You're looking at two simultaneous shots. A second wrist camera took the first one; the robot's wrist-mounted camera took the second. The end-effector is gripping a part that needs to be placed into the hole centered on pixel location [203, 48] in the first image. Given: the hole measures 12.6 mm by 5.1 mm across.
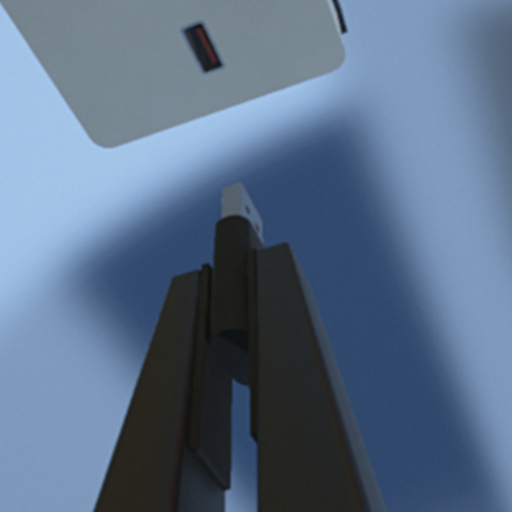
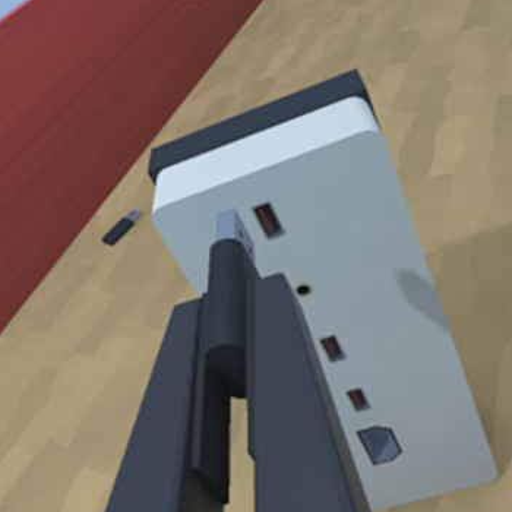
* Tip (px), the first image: (242, 204)
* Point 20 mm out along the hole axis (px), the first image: (195, 90)
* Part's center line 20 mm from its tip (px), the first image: (242, 270)
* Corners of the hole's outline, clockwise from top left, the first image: (182, 29), (201, 22), (223, 66), (204, 73)
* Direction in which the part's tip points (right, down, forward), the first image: [0.00, -0.54, 0.84]
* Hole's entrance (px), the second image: (268, 221)
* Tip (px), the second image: (236, 229)
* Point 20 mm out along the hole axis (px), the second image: (274, 266)
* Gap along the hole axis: 31.5 mm
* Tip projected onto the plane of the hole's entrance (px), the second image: (232, 158)
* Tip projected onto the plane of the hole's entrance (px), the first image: (245, 125)
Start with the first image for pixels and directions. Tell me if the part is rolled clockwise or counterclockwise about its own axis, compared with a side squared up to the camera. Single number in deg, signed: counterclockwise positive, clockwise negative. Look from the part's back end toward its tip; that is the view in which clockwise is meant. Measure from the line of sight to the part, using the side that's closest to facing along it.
+23
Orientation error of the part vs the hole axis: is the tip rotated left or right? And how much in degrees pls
2° left
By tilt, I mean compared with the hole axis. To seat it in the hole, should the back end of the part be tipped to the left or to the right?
left
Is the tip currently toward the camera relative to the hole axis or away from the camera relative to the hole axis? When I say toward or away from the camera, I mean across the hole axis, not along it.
Away
